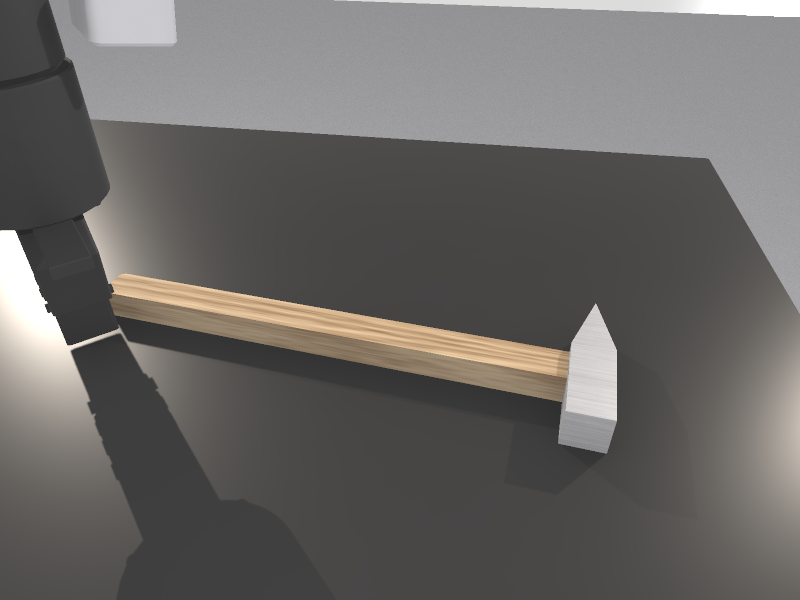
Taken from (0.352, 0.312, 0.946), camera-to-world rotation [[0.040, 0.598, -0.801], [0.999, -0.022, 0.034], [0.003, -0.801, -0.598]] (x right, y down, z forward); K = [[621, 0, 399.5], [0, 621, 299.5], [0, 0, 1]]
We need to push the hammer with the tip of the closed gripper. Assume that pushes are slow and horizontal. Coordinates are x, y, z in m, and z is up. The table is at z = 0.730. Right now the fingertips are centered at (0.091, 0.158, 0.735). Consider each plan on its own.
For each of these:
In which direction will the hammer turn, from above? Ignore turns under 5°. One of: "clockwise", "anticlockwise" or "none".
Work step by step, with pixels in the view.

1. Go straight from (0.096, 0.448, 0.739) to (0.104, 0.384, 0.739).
Center of mass: (540, 371)
Path: (632, 319) to (518, 331)
Looking along the push, its line passes 0.033 m right of the center of mass.
Pushing on the right turns it counterclockwise.
Answer: anticlockwise

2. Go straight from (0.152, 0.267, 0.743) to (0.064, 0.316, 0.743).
Center of mass: (540, 371)
Path: (282, 397) to (386, 283)
Looking along the push, its line passes 0.098 m left of the center of mass.
Pushing on the left turns it clockwise.
Answer: clockwise

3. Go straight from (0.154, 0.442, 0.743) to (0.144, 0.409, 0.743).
Center of mass: (540, 371)
Path: (664, 392) to (588, 377)
Looking along the push, its line passes 0.001 m left of the center of mass.
That leaves almost no lever to turn it.
Answer: none

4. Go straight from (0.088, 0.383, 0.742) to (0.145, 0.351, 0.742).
Center of mass: (540, 371)
Path: (510, 309) to (465, 384)
Looking along the push, its line passes 0.028 m right of the center of mass.
Pushing on the right turns it counterclockwise.
Answer: anticlockwise

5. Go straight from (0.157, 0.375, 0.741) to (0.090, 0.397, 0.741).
Center of mass: (540, 371)
Path: (522, 401) to (537, 311)
Looking along the push, its line passes 0.006 m left of the center of mass.
Pushing on the left turns it clockwise.
Answer: clockwise

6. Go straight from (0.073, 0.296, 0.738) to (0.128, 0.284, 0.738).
Center of mass: (540, 371)
Path: (350, 301) to (324, 369)
Looking along the push, its line passes 0.104 m right of the center of mass.
Pushing on the right turns it counterclockwise.
Answer: anticlockwise

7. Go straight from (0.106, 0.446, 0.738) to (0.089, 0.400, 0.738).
Center of mass: (540, 371)
Path: (636, 332) to (541, 314)
Looking along the push, its line passes 0.048 m right of the center of mass.
Pushing on the right turns it counterclockwise.
Answer: anticlockwise

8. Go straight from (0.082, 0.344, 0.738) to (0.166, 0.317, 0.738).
Center of mass: (540, 371)
Path: (437, 308) to (393, 425)
Looking along the push, its line passes 0.059 m right of the center of mass.
Pushing on the right turns it counterclockwise.
Answer: anticlockwise
